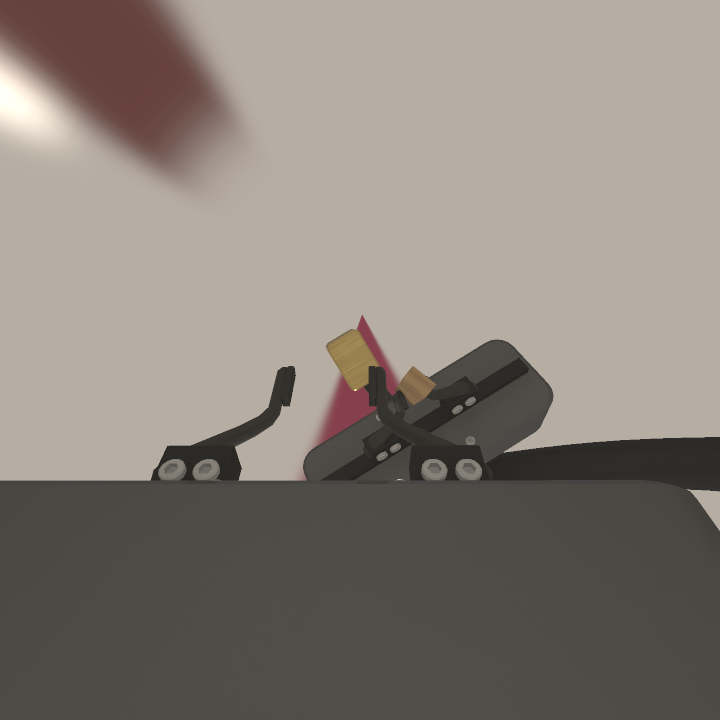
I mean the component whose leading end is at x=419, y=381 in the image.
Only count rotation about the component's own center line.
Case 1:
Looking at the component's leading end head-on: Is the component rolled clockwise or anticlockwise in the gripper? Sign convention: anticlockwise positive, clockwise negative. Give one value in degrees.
19
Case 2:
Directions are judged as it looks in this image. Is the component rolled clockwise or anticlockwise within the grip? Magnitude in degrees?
19 degrees anticlockwise
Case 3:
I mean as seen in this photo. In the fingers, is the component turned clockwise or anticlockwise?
Anticlockwise
